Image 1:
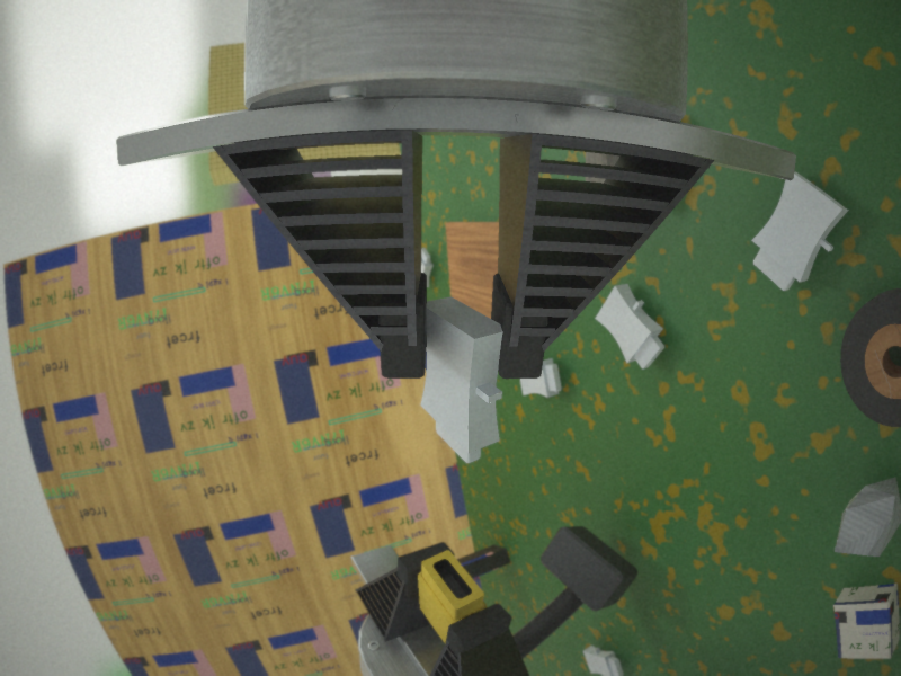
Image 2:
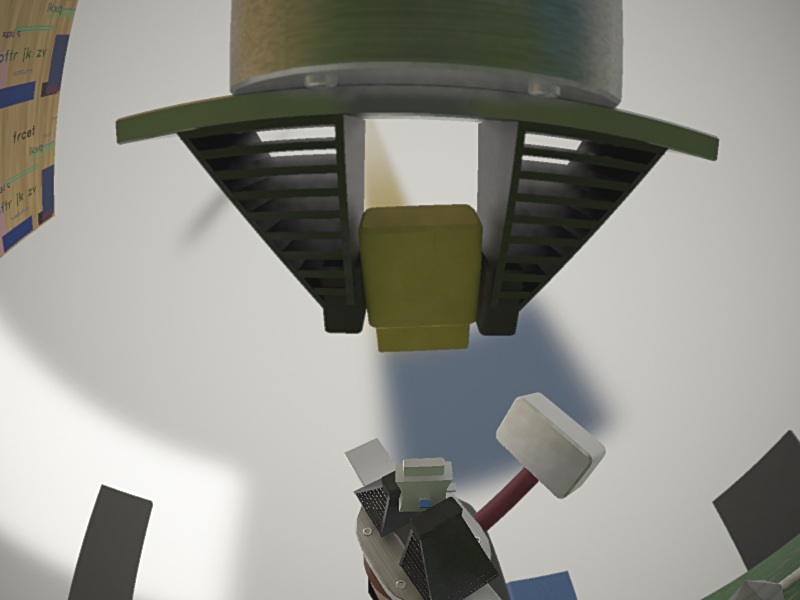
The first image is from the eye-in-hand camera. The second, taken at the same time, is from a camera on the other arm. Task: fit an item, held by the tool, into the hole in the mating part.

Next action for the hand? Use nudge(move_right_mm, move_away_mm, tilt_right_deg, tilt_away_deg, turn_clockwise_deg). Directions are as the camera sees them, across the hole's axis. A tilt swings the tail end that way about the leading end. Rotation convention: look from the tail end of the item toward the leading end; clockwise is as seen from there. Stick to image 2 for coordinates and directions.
nudge(0.2, 0.2, 0, 0, 0)
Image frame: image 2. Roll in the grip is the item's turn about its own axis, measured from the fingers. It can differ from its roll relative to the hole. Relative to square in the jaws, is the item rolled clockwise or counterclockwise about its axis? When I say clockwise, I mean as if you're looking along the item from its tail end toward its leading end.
Counterclockwise
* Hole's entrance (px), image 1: [452, 578]
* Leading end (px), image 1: [457, 444]
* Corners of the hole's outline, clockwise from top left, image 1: [431, 564], [446, 557], [474, 592], [458, 600]
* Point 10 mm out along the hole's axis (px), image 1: [452, 561]
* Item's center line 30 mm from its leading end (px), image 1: [461, 327]
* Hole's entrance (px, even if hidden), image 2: [422, 336]
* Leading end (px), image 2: [423, 462]
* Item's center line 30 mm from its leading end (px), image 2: [423, 499]
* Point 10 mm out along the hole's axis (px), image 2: [423, 365]
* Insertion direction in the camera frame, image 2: [-0.05, -0.84, -0.55]
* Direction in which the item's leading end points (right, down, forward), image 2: [-0.05, -0.84, -0.54]
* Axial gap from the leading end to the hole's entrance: 57.5 mm
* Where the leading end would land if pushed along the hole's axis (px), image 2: [421, 337]
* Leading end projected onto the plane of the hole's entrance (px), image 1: [452, 577]
